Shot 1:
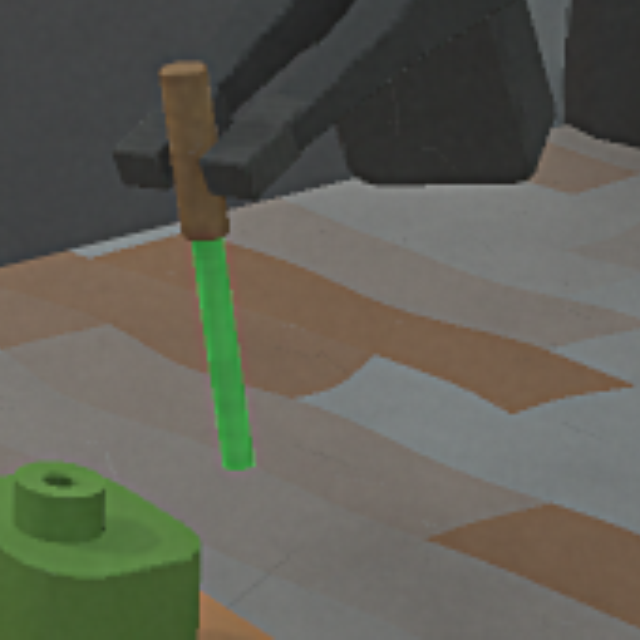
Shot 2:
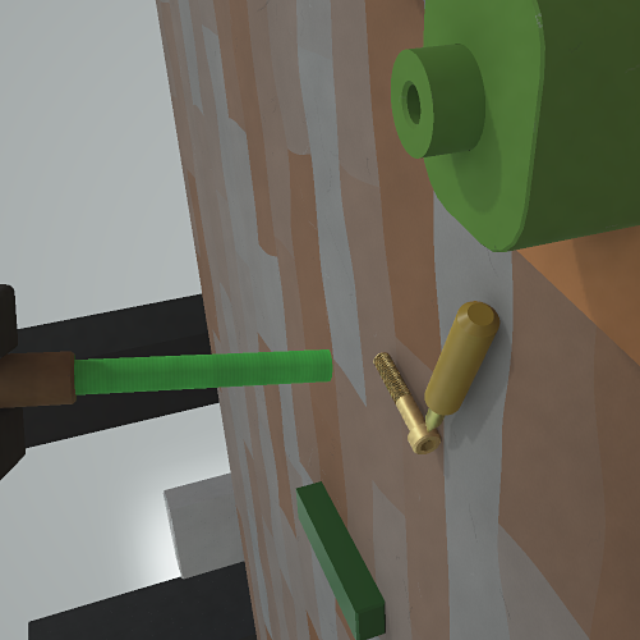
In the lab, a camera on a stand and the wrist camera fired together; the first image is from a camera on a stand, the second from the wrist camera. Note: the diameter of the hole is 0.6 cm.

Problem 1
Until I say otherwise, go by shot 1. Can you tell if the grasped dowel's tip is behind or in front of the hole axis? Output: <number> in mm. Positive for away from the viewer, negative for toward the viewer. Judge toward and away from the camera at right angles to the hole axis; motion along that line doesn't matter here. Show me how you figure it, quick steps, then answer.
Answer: Shot 1: tip at (238, 464), hole at (60, 479)
Shot 2: tip at (328, 365), hole at (410, 104)
Let g be the gap along the axis, d the offset away from shot 1's camera, and s the offset to the right in shot 1
s ≈ 30.4 mm
In shot 1 it looks 5.3 mm out along the axis: 0.93 g + 0.38 d - 0.01 s = 5.3
In shot 2 it looks 18.7 mm out along the axis: 0.92 g - 0.33 d - 0.2 s = 18.7
Solving: g = 17.2 mm, d = -27.3 mm
Answer: -27.3
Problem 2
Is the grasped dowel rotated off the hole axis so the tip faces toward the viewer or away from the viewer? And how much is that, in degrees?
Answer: 2 degrees toward
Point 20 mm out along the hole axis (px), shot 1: (64, 372)
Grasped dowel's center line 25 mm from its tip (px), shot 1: (218, 321)
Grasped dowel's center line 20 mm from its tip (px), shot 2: (207, 371)
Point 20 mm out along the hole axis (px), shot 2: (285, 121)
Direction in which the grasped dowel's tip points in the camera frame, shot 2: [0.95, -0.03, 0.30]
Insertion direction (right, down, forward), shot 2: [0.92, -0.20, 0.32]
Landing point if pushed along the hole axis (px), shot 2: (421, 343)
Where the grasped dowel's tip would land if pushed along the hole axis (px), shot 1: (234, 560)
